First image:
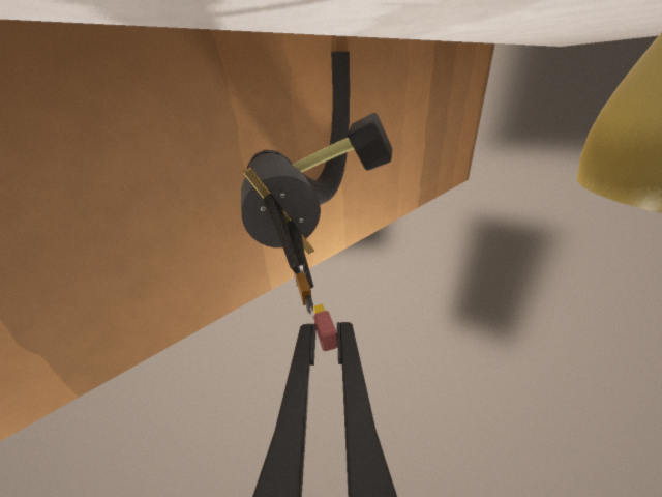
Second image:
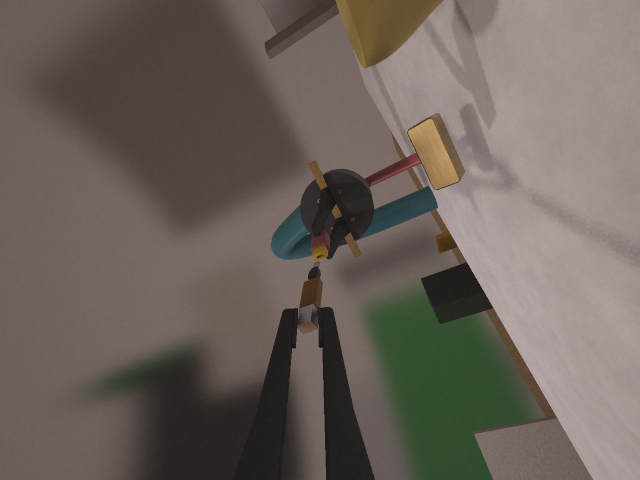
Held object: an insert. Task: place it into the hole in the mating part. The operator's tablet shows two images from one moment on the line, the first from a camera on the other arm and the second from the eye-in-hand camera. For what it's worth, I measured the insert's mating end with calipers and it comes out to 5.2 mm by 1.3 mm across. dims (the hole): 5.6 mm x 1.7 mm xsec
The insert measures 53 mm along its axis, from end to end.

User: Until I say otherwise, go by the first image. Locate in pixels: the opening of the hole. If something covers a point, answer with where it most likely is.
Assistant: (318, 310)
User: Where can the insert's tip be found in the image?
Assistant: (313, 317)
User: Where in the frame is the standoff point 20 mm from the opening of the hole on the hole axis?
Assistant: (311, 289)
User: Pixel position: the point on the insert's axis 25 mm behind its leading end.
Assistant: (305, 293)
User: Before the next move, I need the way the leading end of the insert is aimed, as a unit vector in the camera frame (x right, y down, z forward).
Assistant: [0.27, 0.42, -0.87]
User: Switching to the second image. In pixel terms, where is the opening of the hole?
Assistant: (320, 256)
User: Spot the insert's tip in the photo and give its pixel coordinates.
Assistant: (316, 262)
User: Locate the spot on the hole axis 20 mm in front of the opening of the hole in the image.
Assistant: (319, 275)
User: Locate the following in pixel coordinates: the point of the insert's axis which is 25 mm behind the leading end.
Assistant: (312, 288)
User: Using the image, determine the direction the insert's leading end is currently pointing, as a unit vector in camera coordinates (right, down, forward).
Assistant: [0.08, -0.56, 0.82]
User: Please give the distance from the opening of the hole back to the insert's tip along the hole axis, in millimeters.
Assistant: 0.3
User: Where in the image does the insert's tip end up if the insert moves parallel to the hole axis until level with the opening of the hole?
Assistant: (316, 262)
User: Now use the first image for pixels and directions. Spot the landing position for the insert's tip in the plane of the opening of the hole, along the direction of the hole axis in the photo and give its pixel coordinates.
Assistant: (314, 318)
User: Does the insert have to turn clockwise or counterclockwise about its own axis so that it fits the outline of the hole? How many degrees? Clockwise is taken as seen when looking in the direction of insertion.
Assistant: Can't tell exactly from this view: probably between 18° clockwise and 14° counterclockwise. I'd look again from closer, or from another side.
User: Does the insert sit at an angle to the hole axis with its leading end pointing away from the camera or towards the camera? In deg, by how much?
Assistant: 3° towards
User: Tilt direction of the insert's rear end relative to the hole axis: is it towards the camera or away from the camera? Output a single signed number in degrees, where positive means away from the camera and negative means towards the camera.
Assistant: +3
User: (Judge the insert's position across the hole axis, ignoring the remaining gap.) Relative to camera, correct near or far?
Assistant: Near
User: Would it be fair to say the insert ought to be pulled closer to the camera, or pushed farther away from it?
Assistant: pulled
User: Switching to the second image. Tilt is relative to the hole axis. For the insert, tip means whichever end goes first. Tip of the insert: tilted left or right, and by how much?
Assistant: Right by 3°
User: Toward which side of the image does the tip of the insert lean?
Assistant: Right
